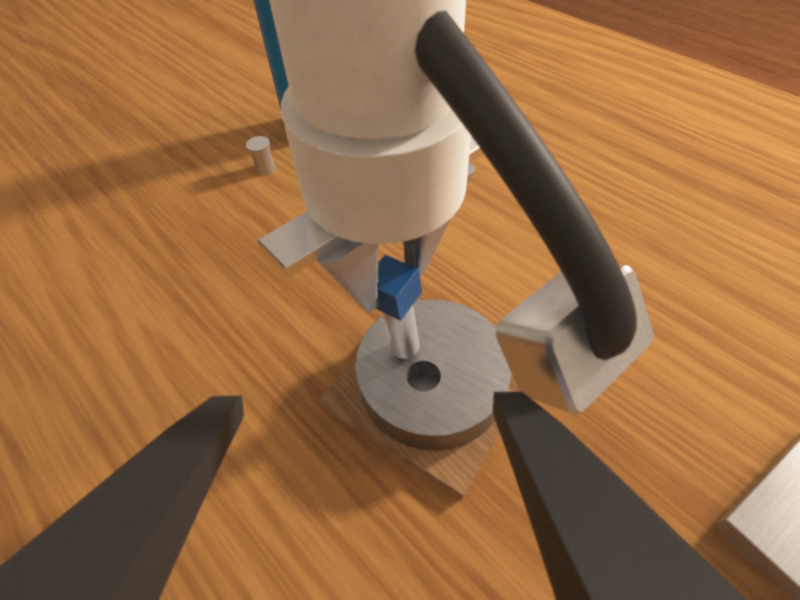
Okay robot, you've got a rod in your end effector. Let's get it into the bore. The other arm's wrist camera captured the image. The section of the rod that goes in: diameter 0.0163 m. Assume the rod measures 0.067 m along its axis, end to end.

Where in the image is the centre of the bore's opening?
[423, 375]
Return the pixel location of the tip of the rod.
[405, 347]
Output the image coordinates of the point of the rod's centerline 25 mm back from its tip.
[400, 323]
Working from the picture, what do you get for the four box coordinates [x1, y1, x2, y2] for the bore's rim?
[406, 360, 440, 391]
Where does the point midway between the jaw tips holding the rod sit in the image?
[392, 289]
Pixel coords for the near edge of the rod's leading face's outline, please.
[405, 357]
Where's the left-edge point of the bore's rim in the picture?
[406, 376]
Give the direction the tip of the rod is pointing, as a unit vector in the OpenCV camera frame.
[0.12, 0.59, 0.80]
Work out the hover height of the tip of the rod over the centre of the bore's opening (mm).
2
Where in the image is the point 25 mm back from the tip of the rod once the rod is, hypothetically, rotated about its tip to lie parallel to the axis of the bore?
[404, 323]
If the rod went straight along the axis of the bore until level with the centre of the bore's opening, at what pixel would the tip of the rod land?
[405, 349]
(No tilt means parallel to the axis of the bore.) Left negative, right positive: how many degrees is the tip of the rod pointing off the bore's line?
4°
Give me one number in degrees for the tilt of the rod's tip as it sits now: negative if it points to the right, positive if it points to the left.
-4°
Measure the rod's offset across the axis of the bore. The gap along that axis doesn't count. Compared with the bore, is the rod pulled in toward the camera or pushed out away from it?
Pushed out
